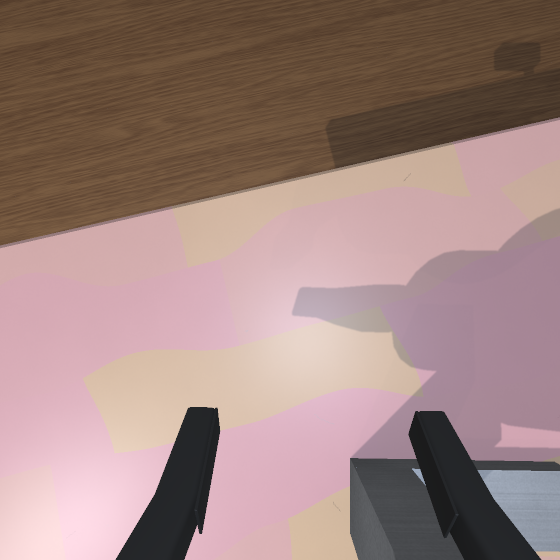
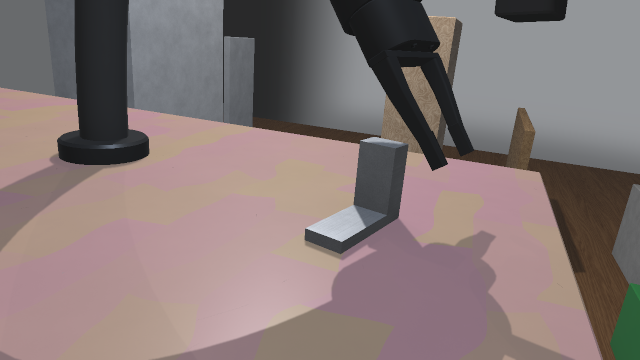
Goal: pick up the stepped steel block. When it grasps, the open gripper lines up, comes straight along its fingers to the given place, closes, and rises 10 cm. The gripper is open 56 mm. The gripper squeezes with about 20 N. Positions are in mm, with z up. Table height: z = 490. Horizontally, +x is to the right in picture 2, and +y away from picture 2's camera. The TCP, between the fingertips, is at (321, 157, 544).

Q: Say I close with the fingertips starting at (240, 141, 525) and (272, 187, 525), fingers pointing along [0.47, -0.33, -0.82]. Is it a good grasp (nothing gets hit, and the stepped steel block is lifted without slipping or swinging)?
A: Yes
